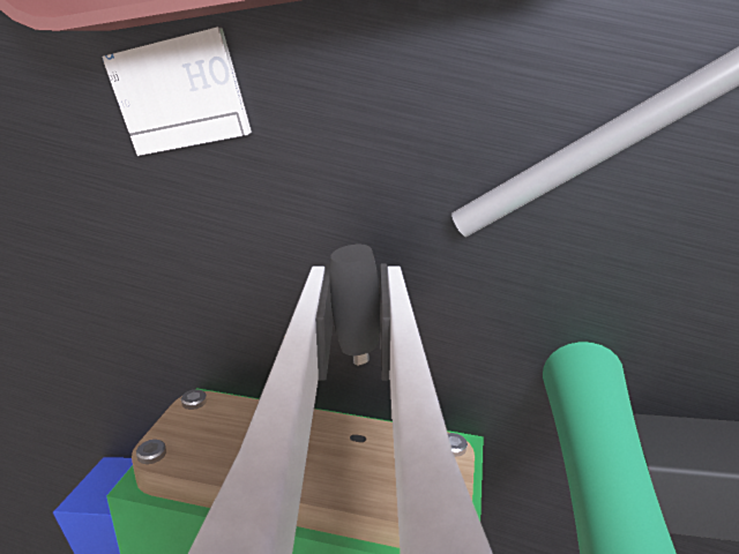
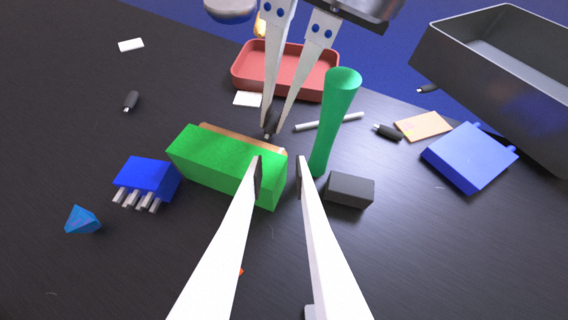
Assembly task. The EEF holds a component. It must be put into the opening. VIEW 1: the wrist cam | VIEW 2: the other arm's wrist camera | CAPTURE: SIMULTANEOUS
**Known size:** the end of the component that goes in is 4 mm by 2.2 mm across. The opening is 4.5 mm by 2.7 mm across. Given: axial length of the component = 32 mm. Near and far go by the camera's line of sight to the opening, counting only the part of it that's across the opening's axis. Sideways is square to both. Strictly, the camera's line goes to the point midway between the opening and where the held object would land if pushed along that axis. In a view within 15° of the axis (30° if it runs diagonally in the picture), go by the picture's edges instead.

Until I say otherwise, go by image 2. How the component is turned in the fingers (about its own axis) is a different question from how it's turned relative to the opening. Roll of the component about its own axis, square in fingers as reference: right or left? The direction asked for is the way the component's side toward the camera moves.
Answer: Right

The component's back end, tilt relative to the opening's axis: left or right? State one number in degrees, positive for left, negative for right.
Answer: 7

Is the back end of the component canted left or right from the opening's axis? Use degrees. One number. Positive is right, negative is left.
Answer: -7

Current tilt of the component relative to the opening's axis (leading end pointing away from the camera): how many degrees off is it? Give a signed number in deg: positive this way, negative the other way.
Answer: 9

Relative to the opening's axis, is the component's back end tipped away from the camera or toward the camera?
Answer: Toward

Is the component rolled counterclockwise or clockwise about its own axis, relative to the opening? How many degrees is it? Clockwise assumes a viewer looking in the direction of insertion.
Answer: Counterclockwise, 35 deg

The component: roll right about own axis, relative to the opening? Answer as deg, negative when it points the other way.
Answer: 35

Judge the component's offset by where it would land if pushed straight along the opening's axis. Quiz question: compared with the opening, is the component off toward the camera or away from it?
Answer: Away from it

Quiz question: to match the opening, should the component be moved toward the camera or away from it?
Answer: Toward it
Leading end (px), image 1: (361, 361)
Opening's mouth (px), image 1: (358, 438)
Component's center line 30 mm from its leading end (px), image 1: (352, 261)
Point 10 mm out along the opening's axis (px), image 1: (359, 408)
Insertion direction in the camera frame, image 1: [-0.03, 0.90, 0.43]
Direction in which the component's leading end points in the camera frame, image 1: [0.06, 0.82, 0.57]
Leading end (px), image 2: (265, 138)
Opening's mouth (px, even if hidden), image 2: (256, 154)
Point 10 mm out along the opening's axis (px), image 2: (260, 146)
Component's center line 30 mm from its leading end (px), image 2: (275, 114)
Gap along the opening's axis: 22 mm
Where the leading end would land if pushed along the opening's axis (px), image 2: (256, 156)
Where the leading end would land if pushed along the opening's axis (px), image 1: (359, 430)

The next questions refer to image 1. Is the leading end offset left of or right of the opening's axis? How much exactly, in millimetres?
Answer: 0 mm
